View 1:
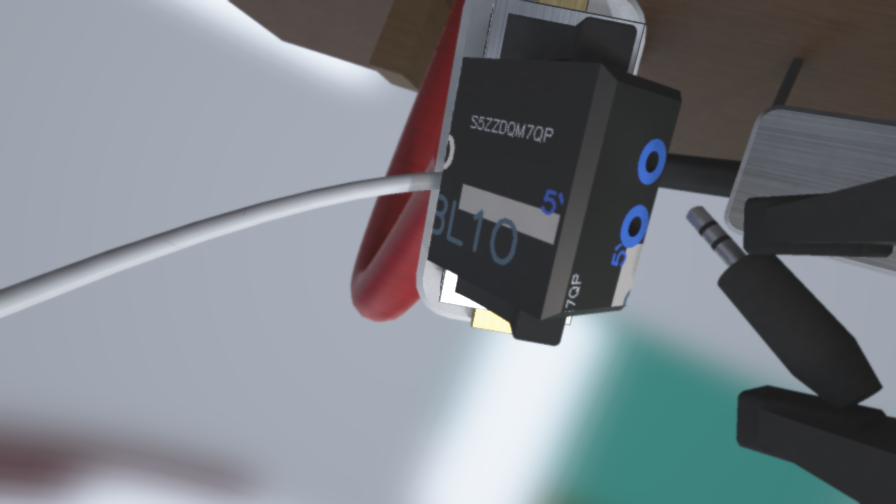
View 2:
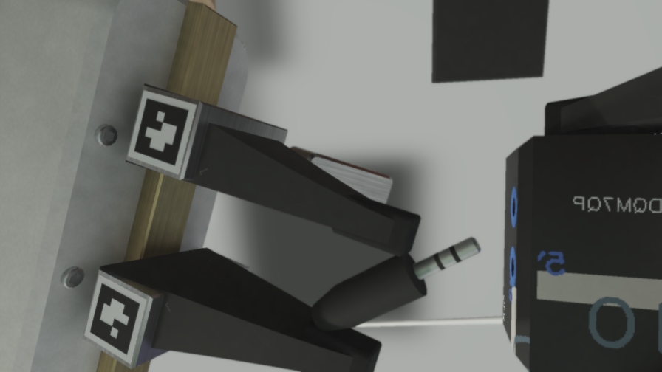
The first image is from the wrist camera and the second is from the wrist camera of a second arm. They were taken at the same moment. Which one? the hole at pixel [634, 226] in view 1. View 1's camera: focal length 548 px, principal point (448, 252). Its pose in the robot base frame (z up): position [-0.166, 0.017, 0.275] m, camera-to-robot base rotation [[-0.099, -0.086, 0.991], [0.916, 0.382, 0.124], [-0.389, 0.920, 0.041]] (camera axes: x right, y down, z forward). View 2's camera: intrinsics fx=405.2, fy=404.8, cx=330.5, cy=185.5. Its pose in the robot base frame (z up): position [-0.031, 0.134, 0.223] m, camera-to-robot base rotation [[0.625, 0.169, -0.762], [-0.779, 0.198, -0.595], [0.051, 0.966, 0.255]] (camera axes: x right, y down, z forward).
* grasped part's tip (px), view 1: (692, 211)
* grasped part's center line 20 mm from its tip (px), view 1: (769, 296)
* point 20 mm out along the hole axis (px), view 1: (741, 259)
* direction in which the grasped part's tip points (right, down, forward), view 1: [-0.35, -0.73, 0.59]
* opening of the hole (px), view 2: (512, 267)
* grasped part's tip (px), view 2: (477, 243)
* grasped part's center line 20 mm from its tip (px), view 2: (389, 284)
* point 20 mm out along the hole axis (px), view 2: (412, 259)
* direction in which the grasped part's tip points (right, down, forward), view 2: [0.81, -0.48, -0.34]
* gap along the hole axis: 7.1 mm
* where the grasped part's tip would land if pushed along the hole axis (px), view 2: (517, 245)
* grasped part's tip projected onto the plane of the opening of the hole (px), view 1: (658, 202)

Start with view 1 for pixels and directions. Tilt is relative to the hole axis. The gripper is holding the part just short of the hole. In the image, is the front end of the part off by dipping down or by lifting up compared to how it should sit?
up

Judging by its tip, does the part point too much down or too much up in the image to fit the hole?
up

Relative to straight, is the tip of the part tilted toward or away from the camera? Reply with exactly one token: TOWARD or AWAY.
AWAY

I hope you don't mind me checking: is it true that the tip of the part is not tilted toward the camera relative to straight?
Yes

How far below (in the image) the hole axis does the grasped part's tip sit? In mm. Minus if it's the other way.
-5.6

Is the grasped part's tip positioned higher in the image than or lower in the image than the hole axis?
higher

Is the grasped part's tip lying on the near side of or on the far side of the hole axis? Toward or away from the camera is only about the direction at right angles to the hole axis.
far side

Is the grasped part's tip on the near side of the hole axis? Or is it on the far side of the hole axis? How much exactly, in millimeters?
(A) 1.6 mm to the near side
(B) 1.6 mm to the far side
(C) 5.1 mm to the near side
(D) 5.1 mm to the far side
D

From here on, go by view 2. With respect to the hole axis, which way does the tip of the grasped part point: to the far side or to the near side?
near side
